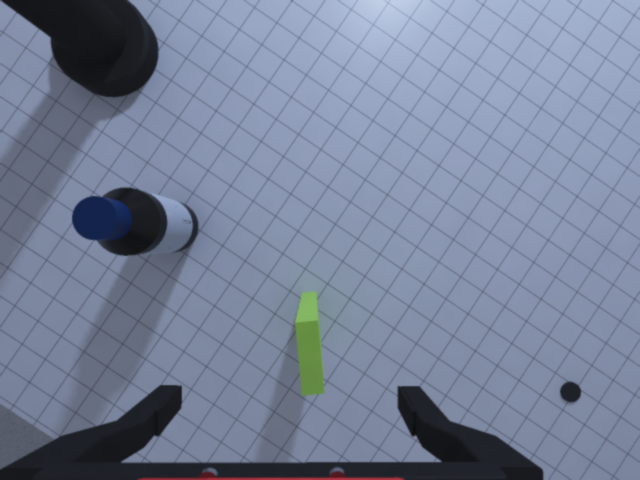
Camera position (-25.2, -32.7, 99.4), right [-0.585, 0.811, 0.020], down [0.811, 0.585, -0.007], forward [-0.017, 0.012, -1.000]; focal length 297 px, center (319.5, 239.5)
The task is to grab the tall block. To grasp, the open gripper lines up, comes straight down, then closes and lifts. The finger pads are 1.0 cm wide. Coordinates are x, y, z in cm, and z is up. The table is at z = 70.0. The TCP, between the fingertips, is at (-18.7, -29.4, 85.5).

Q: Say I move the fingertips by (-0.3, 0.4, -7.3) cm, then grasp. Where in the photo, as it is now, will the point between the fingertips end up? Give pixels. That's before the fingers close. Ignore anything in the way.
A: (305, 343)

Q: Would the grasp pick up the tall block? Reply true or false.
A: true

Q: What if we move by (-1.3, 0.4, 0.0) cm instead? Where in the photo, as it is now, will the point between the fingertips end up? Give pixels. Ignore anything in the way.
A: (313, 377)

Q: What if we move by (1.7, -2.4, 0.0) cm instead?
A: (227, 396)

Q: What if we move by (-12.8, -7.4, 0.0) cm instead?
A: (322, 83)

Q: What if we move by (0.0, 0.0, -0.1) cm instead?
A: (290, 395)

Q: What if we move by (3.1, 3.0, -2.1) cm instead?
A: (304, 455)

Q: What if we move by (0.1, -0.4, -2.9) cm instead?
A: (288, 368)

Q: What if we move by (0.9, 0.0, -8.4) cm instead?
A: (292, 348)

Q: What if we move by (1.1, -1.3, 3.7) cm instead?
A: (233, 458)
